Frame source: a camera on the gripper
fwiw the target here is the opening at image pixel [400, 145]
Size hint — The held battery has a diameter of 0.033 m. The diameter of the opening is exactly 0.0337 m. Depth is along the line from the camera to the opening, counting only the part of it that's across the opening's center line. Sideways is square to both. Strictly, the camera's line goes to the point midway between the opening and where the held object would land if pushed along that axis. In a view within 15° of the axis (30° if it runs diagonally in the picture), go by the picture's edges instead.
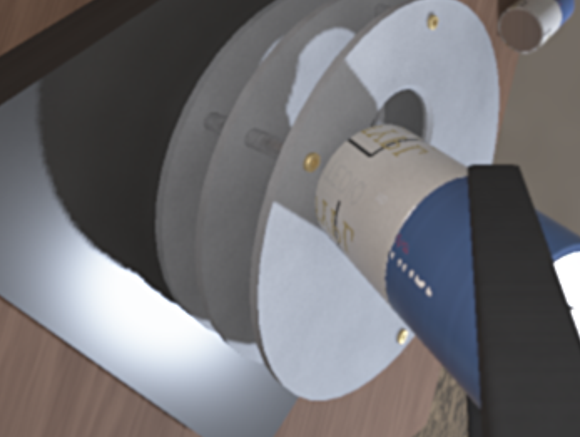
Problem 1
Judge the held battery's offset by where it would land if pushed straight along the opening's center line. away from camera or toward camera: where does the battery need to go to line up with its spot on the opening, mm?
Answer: away from camera, 15.7 mm
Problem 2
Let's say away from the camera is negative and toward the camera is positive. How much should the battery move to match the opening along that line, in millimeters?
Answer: -15.7 mm
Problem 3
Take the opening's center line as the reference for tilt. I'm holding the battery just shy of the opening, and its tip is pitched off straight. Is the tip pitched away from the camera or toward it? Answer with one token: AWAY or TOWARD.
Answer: AWAY
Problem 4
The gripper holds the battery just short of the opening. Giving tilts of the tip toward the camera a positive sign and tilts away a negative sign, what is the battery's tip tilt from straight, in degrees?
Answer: -19°
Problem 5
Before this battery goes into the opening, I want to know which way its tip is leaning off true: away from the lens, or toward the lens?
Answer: Away from the lens
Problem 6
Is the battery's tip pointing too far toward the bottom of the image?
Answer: No
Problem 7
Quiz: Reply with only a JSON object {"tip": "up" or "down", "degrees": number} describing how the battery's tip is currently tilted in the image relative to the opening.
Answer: {"tip": "up", "degrees": 10}
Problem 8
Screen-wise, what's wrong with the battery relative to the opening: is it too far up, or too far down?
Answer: It's too far down on the screen.
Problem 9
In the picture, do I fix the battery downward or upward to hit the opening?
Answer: Fix it upward in the picture.
